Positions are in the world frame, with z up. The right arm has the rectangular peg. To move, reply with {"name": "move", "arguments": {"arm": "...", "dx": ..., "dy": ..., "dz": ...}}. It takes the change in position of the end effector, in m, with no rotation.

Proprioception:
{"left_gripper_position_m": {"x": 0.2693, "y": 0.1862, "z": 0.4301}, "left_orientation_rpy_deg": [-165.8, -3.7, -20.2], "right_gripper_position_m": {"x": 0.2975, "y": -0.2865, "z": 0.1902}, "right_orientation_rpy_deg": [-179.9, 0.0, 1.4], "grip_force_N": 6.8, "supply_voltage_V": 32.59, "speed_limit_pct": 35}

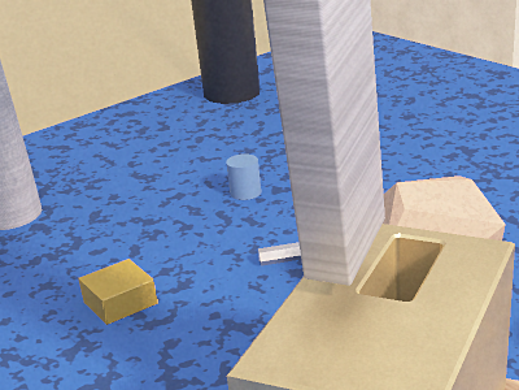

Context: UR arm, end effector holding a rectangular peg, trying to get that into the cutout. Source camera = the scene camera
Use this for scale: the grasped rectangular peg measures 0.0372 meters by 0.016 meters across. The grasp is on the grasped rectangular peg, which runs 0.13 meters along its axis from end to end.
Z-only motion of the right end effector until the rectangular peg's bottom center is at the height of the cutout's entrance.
{"name": "move", "arguments": {"arm": "right", "dx": 0.0000, "dy": 0.0000, "dz": -0.0087}}
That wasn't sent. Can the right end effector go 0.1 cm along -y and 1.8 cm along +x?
{"name": "move", "arguments": {"arm": "right", "dx": 0.0180, "dy": -0.0010, "dz": 0.0000}}
